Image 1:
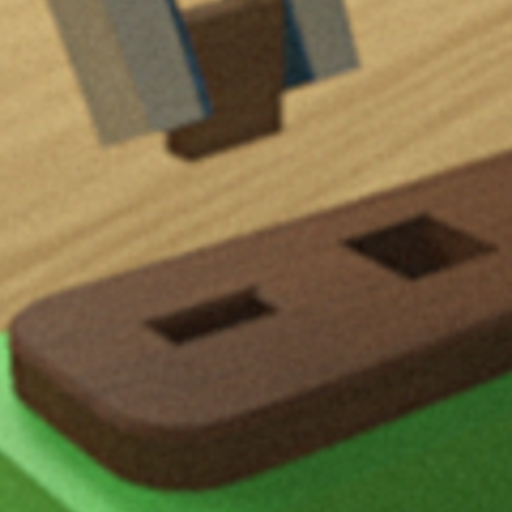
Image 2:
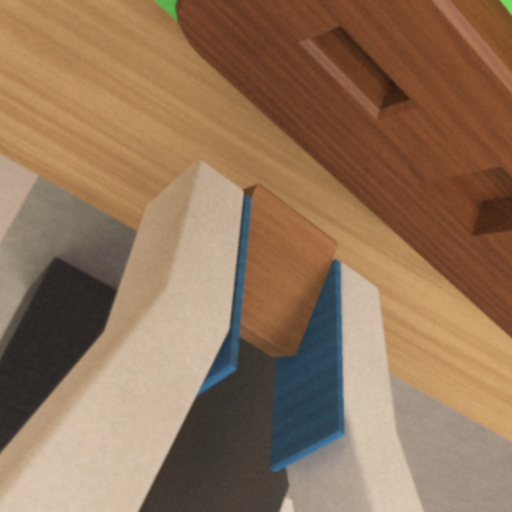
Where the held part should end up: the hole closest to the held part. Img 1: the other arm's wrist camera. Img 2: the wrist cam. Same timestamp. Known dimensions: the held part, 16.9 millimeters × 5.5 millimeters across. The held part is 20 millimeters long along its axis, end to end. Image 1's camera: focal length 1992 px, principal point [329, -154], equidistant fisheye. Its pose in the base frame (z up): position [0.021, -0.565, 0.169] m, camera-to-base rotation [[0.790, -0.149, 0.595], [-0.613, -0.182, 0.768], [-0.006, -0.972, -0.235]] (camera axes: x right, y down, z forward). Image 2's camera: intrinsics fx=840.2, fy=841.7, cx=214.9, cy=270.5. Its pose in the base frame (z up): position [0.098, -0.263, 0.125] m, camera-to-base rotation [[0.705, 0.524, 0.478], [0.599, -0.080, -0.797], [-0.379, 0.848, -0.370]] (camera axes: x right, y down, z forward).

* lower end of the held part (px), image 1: [225, 144]
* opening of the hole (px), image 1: [218, 314]
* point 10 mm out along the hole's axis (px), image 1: [216, 251]
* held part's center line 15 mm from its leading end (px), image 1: [222, 40]
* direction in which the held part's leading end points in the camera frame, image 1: [0.01, 0.97, 0.24]
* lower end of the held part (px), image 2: [289, 215]
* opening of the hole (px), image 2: [358, 74]
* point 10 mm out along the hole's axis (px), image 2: [338, 123]
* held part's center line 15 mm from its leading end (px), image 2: [253, 300]
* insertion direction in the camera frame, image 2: [0.38, -0.85, 0.37]
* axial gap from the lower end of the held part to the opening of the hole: 27.2 mm
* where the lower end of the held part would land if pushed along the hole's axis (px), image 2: [346, 79]
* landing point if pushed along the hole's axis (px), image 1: [229, 321]

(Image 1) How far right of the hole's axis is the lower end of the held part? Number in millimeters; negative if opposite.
1.6

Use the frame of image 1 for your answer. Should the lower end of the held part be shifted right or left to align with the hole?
left

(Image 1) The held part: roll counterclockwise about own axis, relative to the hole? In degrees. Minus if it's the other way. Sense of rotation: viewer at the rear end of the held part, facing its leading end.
5

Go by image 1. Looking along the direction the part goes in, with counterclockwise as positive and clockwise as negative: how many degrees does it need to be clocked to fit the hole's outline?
-5°

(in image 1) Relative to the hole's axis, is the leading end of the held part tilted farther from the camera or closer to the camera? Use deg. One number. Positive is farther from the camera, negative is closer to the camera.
0

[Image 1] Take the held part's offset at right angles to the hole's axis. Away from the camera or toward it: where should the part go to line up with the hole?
Away from it

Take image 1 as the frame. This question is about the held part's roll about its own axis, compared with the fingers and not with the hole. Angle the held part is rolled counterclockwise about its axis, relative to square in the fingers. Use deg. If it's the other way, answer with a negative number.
0
